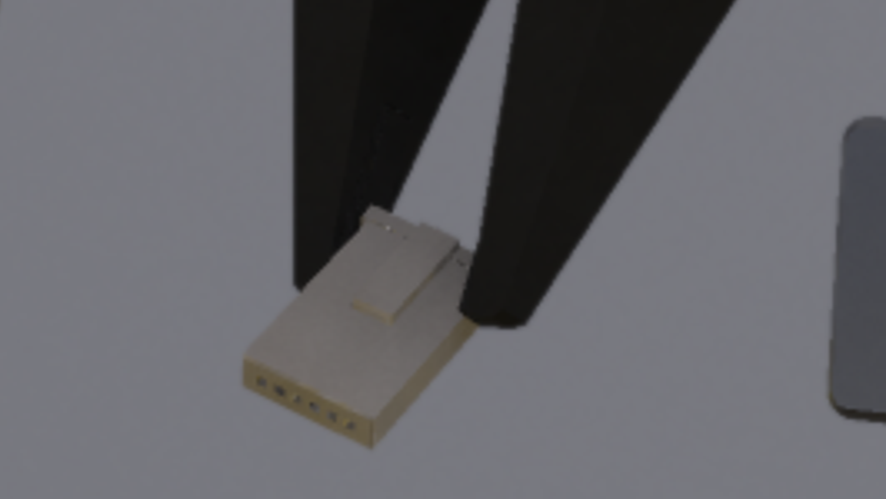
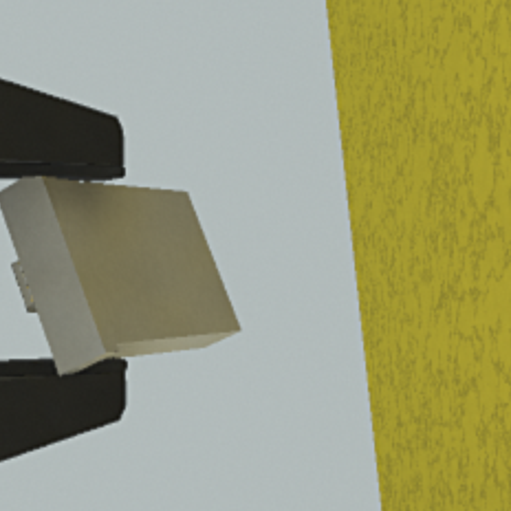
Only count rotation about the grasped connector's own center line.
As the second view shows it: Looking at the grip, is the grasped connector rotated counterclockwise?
yes
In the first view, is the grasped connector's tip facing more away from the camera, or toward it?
toward
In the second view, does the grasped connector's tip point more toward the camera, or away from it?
away
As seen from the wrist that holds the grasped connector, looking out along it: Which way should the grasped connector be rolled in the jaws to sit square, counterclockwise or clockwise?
clockwise
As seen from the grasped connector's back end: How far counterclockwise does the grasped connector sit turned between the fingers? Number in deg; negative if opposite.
23.2
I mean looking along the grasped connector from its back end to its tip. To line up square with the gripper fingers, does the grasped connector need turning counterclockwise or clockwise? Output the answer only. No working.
clockwise
